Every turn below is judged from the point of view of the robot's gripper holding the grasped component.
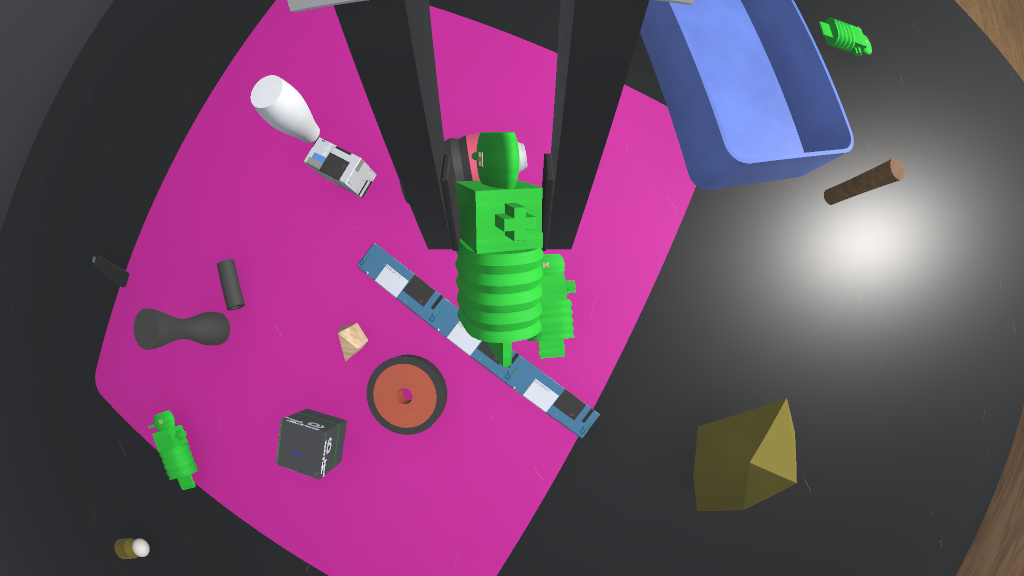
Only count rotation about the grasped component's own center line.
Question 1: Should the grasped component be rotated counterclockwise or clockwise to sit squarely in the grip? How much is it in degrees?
Clockwise, 20°

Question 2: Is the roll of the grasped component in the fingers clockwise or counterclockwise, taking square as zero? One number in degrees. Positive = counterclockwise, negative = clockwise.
20
